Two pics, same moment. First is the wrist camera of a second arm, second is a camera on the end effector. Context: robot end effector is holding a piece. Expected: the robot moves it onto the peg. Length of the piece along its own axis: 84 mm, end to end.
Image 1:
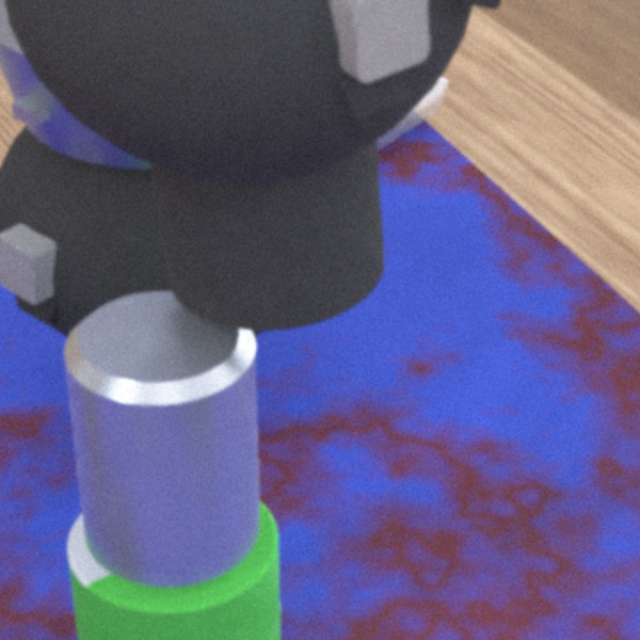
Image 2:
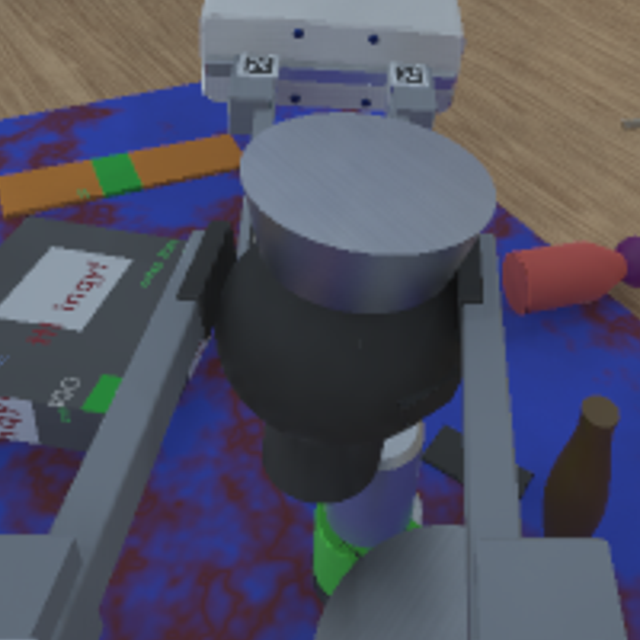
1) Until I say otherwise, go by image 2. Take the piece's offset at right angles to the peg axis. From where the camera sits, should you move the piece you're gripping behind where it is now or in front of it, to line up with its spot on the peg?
Behind

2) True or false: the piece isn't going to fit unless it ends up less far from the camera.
False

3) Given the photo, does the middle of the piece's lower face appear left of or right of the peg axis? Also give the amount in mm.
14.1 mm left

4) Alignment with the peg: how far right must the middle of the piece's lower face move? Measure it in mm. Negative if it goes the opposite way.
14.1

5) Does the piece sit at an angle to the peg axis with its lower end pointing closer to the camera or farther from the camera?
Closer

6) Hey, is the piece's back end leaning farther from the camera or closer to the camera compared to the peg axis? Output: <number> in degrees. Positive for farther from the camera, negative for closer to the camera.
2

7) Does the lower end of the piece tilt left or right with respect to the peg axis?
Left
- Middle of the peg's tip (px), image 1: [159, 335]
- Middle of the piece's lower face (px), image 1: [277, 269]
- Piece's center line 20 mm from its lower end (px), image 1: [262, 141]
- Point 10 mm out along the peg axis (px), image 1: [155, 272]
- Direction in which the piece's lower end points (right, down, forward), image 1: [0.04, 0.75, 0.65]
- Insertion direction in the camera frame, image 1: [-0.04, 0.77, 0.64]
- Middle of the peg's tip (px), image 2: [378, 424]
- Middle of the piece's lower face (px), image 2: [322, 451]
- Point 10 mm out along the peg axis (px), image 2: [381, 398]
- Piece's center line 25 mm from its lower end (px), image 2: [334, 379]
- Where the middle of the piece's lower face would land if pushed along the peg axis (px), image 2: [321, 462]
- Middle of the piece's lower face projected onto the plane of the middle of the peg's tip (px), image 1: [277, 294]

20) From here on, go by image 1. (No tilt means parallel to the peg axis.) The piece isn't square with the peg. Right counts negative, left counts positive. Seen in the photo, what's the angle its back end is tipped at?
5°

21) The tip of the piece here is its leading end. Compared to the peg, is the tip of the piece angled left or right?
Right.

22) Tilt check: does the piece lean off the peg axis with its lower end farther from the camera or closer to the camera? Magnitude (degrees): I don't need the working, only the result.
1 degree farther

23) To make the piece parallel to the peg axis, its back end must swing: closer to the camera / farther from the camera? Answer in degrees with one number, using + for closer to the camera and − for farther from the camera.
-1
